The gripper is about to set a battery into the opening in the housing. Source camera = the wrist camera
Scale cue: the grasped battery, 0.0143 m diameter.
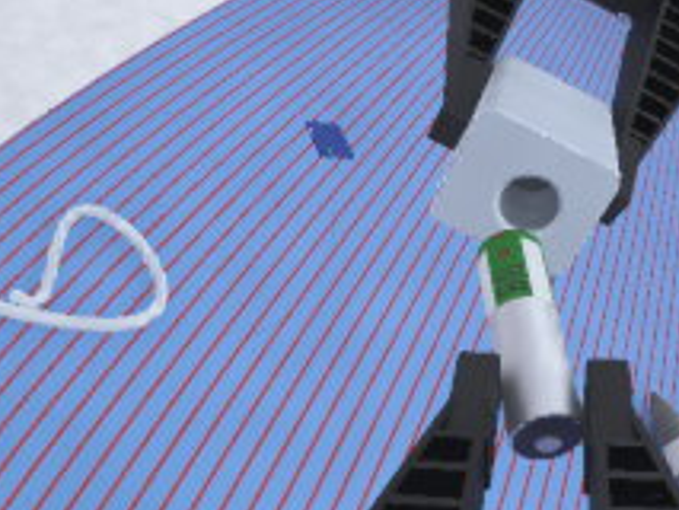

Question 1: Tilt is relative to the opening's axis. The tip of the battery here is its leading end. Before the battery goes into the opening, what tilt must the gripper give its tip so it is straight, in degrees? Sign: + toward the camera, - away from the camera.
-13°
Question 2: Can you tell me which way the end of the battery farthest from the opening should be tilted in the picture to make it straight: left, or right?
Left
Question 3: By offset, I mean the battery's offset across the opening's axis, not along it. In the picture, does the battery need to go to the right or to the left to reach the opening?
It needs to go to the right.
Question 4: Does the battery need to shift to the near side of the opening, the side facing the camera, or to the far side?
near
